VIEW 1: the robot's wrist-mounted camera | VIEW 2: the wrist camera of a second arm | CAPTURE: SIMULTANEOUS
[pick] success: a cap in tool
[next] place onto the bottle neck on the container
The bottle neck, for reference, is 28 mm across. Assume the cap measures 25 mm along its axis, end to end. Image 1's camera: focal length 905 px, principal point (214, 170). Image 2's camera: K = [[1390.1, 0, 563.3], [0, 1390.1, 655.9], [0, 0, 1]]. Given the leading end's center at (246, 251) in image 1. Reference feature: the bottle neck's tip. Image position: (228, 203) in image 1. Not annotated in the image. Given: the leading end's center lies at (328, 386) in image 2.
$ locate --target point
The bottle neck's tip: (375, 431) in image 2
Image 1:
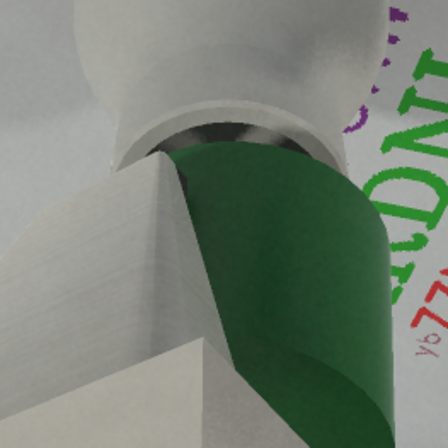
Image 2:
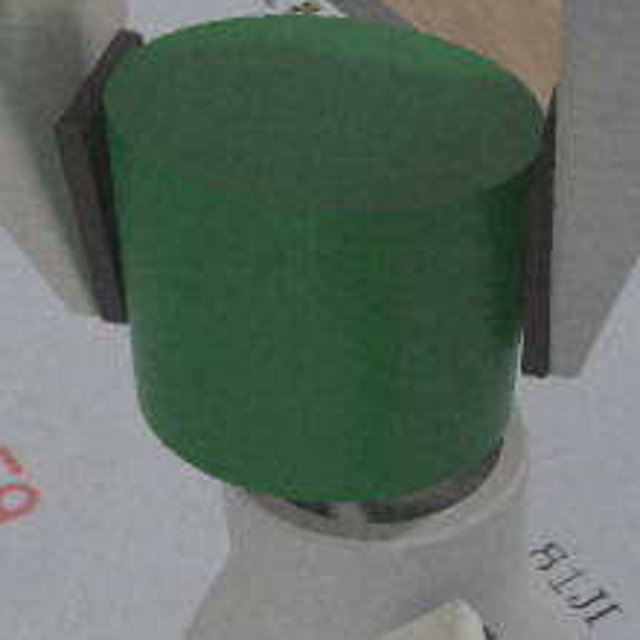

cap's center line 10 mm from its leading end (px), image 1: (236, 318)
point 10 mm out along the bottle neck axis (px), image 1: (227, 264)
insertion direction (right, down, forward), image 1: [0.02, -0.62, 0.78]
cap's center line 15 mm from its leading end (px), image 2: (330, 228)
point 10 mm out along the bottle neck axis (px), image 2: (372, 341)
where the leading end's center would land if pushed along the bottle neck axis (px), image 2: (331, 424)
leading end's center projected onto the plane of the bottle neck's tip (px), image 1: (246, 225)
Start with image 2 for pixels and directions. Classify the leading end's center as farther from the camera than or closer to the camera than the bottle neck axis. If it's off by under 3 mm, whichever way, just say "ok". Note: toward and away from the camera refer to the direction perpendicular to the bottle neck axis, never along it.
ok
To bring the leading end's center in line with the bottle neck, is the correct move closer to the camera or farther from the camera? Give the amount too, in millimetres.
1.0 mm closer
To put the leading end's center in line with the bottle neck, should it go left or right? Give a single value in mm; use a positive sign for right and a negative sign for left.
3.8
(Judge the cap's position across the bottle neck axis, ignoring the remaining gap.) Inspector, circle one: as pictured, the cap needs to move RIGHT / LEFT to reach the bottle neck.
Right
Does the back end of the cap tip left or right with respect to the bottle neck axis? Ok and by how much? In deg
3° right
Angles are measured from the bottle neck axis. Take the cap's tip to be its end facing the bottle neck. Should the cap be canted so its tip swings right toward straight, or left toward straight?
Right
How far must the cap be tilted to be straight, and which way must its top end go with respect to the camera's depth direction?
6 degrees, top end toward the camera
